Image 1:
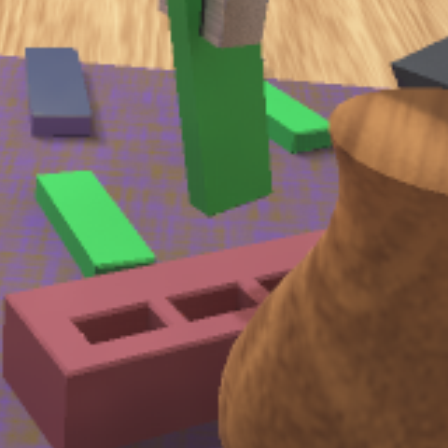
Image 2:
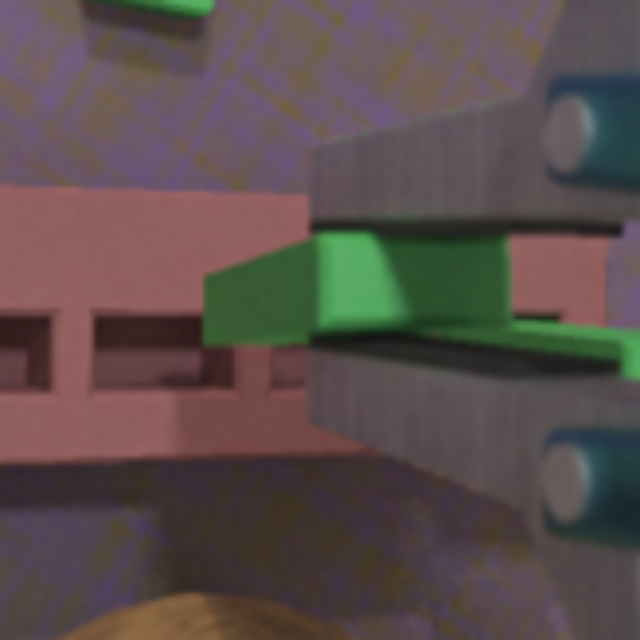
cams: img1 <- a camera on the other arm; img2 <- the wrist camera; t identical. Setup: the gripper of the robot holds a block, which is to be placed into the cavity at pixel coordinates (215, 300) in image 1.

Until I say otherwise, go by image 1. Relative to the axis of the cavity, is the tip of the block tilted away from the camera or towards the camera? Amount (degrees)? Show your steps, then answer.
If it were straight, the block would be seen about 64° from end-on
It's seen about 63° from end-on
Its tail end leans 64 - 63 = 1° towards the camera, so its tip points away from the camera
=> away, 1°

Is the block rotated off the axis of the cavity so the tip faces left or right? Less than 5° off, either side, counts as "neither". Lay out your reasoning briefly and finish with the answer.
Tip at (231, 201)
30 mm back along its center line: (218, 64)
If it were straight, that would be at (247, 63)
The difference has a component of 28.5 px left
At about 5.16 px/mm, that's 28.5 / 5.16 = 5.5 mm
Its tail end leans asin(5.5 / 30) = 11° that way, so its tip points right
=> right

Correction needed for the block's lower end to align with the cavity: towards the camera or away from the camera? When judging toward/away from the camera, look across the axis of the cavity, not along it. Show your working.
Image 1: tip at (231, 201), cavity at (215, 300)
Image 2: tip at (273, 310), cavity at (167, 354)
Let g be the gap along the axis, d the offset away from image 1's camera, and s the offset to the right in image 1
s ≈ 1.0 mm
In image 1 it looks 20.6 mm out along the axis: 0.86 g + 0.52 d = 20.6
In image 2 it looks -6.8 mm across the axis (down is positive): -0.92 d + 0.39 s = -6.8
Solving: g = 19.2 mm, d = 7.8 mm
=> towards
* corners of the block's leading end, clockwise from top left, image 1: (195, 207), (252, 186), (267, 196), (209, 217)
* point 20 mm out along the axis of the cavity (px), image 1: (224, 215)
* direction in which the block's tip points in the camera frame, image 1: [0.11, 0.87, 0.47]
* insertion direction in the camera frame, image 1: [-0.07, 0.88, 0.47]
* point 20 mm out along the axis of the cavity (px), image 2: (228, 366)
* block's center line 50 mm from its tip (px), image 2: (412, 281)
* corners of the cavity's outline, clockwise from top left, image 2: (96, 315), (237, 316), (235, 391), (94, 393)
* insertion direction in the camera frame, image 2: [-0.37, 0.01, 0.93]
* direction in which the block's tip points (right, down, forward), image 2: [-0.21, 0.10, 0.97]
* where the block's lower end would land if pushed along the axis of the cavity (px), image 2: (211, 303)
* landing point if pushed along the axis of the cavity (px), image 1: (222, 282)

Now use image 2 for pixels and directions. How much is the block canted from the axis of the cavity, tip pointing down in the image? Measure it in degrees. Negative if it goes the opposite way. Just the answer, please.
4

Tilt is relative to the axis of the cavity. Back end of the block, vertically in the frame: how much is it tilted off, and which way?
4°, up
